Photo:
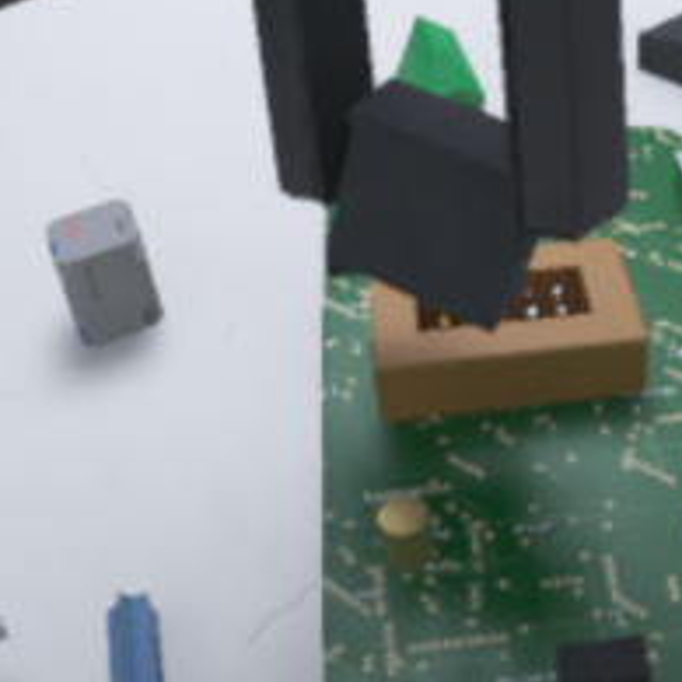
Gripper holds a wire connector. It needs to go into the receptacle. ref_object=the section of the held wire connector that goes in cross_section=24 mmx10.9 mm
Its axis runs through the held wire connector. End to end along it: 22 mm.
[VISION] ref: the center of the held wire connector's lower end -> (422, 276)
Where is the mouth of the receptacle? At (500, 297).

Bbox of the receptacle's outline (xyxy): [412, 264, 593, 332]
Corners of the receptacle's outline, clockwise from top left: (412, 282), (579, 264), (593, 313), (416, 332)
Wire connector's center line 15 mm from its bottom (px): (451, 181)
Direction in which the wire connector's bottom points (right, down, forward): [-0.27, 0.72, 0.64]
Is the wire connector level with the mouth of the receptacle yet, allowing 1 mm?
No
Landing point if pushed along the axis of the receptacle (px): (430, 340)
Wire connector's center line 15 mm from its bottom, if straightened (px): (411, 179)
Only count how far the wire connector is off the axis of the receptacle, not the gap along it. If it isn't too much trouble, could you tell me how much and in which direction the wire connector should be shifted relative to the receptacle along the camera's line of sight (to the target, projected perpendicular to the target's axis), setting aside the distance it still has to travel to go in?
8.2 mm away from the camera
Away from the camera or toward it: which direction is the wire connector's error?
Toward the camera.
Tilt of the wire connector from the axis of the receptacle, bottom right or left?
Left
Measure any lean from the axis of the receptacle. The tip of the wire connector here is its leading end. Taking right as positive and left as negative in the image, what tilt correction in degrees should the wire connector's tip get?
18°
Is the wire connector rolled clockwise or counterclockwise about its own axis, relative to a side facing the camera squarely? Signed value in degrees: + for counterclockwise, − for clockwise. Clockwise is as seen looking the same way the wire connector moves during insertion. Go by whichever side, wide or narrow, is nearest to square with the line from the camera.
-13
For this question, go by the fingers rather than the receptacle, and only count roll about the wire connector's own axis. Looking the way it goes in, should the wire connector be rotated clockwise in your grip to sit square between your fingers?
Yes
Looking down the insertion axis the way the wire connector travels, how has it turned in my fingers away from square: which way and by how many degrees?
Counterclockwise, 15 degrees
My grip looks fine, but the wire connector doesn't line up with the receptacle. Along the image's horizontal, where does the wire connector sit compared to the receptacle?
To the left of it.
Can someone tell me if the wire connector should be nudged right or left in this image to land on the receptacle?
It should be nudged right.
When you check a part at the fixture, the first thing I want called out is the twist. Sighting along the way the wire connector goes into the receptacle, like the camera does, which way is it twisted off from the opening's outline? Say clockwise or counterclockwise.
clockwise
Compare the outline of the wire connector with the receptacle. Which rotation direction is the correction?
Counterclockwise
